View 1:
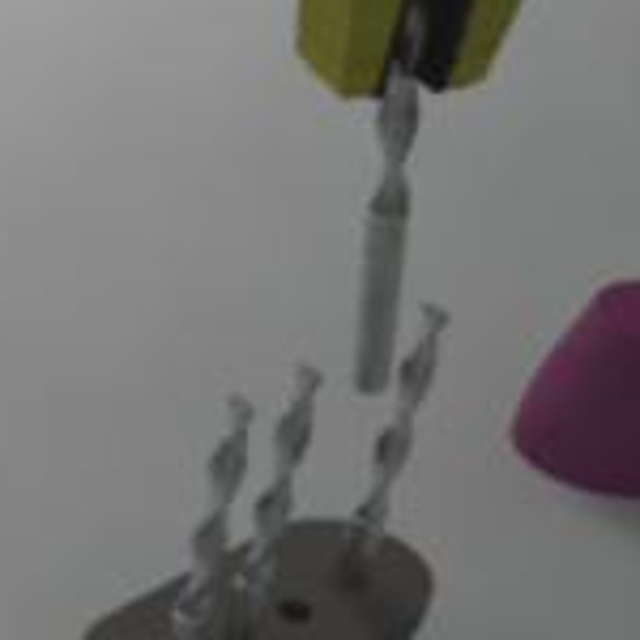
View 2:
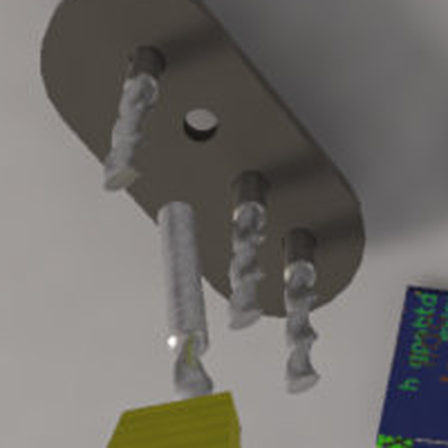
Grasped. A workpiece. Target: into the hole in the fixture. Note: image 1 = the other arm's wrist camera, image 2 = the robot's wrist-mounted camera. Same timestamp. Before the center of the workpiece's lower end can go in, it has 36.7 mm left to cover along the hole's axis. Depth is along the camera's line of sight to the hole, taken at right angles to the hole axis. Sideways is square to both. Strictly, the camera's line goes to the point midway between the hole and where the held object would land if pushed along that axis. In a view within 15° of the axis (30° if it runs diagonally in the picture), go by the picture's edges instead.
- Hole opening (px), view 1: (293, 611)
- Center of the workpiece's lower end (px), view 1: (370, 385)
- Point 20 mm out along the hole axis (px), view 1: (327, 497)
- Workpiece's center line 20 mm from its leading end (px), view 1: (383, 254)
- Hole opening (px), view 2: (200, 125)
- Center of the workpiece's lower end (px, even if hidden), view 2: (176, 214)
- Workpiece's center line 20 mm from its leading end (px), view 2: (185, 312)
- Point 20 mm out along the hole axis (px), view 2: (193, 177)
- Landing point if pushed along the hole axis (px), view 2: (190, 114)
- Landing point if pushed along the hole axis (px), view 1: (304, 605)
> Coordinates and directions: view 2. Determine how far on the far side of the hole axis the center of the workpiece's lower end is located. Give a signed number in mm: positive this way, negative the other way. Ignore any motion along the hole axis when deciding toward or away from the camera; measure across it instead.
-2
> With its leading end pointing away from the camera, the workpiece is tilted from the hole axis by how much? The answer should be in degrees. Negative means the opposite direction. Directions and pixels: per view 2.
-11
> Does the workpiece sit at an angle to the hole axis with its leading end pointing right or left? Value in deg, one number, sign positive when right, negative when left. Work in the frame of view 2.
-8
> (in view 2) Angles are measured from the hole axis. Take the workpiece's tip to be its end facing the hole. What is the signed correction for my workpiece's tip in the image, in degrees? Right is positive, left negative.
8°
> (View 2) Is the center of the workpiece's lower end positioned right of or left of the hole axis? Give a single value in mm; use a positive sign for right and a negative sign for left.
-2
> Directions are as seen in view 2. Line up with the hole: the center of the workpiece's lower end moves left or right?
Right
